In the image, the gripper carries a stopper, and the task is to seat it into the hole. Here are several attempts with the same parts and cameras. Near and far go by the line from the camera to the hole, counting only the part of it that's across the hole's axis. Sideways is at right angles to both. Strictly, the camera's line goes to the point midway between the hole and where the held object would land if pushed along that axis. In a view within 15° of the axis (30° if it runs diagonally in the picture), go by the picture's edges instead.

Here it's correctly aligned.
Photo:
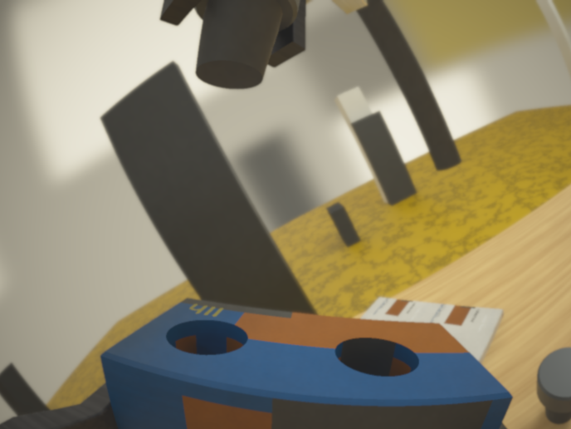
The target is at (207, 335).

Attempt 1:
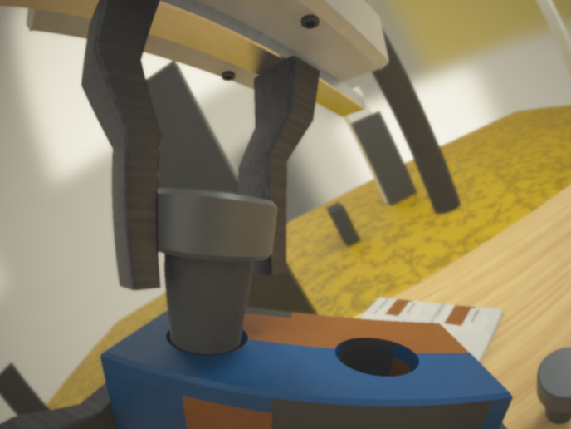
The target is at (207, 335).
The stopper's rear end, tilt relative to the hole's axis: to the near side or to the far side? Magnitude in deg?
2 degrees to the far side
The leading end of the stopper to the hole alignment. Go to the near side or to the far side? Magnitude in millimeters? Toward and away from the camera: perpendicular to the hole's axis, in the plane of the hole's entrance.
3.3 mm to the far side

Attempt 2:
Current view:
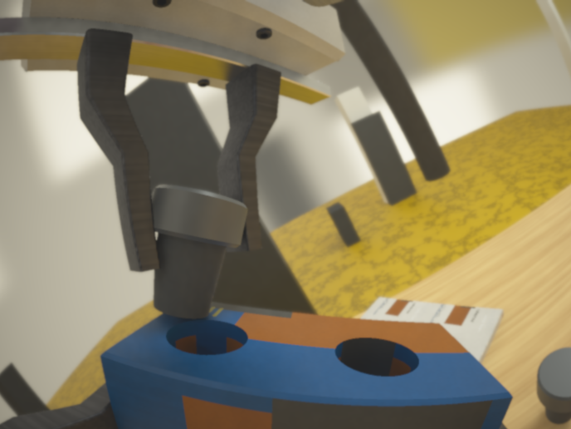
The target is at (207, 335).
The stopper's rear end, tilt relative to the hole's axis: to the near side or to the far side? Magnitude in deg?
5 degrees to the far side
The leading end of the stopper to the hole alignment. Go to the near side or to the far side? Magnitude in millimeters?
13.8 mm to the near side

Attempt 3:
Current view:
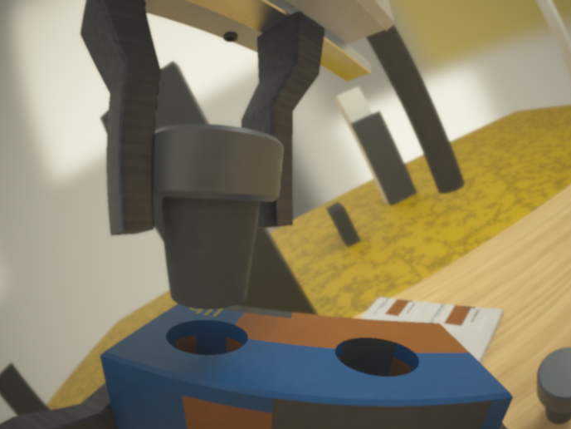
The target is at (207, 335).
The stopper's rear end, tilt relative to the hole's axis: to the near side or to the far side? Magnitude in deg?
3 degrees to the near side
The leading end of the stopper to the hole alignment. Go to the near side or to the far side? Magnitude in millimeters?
5.8 mm to the far side

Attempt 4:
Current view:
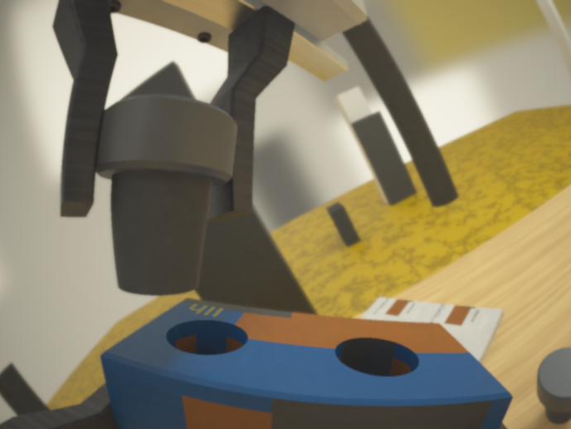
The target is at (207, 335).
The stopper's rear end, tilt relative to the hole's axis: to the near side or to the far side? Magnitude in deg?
2 degrees to the far side
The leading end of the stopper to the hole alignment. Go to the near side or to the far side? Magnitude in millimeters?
9.0 mm to the far side
